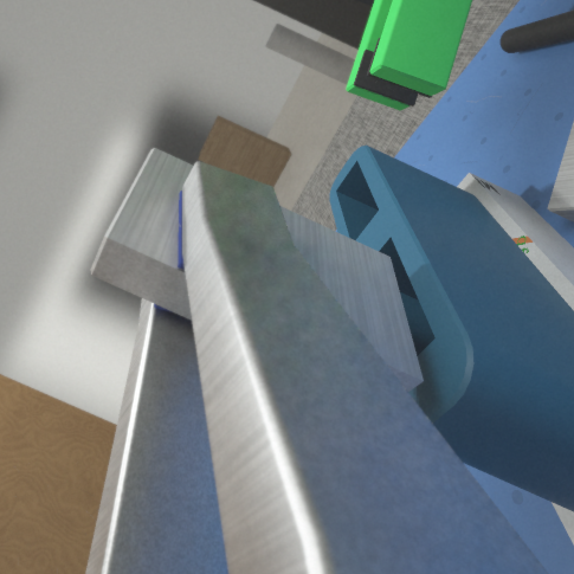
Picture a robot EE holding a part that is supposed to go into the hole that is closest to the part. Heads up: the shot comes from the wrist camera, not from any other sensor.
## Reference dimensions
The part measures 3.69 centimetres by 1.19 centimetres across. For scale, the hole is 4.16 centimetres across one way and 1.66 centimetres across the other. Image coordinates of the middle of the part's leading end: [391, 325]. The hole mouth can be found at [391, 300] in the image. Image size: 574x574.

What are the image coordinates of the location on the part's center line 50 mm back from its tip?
[203, 239]

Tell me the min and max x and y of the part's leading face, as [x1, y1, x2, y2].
[367, 261, 423, 404]

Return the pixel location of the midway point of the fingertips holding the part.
[206, 223]

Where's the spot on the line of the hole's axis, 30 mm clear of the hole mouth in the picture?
[293, 256]

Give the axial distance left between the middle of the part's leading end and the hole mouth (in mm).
6.8 mm

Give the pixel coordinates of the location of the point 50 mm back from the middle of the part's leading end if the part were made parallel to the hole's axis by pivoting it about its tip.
[203, 240]

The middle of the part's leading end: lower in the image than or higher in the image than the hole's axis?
lower

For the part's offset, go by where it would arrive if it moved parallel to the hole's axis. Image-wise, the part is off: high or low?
Low

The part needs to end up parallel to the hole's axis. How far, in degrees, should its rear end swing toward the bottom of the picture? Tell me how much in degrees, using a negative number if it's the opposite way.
0

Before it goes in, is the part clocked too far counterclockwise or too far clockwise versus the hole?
clockwise

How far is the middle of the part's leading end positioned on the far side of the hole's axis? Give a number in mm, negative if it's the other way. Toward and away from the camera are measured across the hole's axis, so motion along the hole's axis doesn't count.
-15.6

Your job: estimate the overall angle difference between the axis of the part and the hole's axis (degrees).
1°
